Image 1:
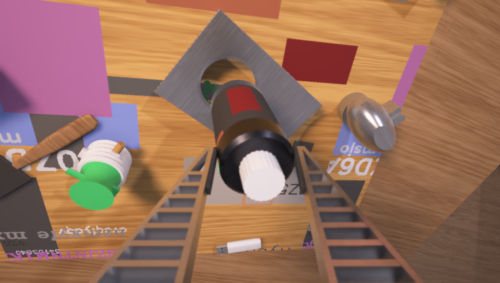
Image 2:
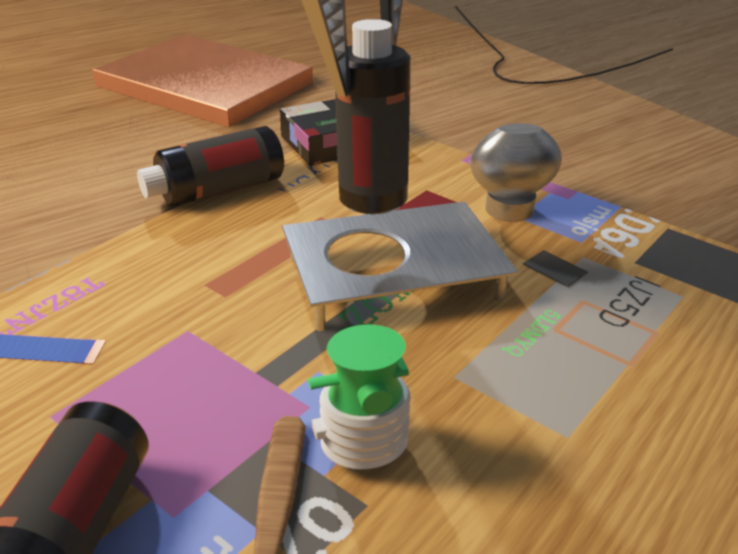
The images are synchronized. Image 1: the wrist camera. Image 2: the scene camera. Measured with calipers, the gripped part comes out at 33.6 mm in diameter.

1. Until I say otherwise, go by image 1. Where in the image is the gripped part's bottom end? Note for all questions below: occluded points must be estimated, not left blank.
(237, 104)

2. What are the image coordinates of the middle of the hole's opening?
(228, 86)

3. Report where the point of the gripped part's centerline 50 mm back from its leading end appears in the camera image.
(250, 142)

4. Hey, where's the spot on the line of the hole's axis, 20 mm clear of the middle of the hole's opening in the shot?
(230, 97)

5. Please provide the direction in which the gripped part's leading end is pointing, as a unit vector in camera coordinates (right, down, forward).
[-0.18, -0.49, 0.85]

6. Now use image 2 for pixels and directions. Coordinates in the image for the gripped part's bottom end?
(373, 200)

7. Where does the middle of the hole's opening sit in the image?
(366, 251)

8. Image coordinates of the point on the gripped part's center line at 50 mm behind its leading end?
(372, 101)

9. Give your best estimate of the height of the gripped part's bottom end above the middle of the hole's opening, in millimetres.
28.3 mm

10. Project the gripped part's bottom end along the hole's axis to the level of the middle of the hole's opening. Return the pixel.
(372, 248)

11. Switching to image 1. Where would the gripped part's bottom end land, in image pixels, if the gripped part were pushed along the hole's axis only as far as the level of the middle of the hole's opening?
(233, 87)

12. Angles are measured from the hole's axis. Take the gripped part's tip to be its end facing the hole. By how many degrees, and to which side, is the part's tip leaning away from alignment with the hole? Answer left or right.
2 degrees, left

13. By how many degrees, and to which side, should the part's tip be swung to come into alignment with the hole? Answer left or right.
2 degrees, right

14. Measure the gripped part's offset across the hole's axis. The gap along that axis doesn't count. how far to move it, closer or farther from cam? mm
closer, 1.8 mm

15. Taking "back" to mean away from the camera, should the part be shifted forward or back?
forward

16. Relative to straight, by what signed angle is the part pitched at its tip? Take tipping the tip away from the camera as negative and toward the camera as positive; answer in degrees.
-2°

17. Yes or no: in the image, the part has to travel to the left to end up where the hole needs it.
Yes

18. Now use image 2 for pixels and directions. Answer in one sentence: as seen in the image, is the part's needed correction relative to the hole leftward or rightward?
Its needed correction is leftward.
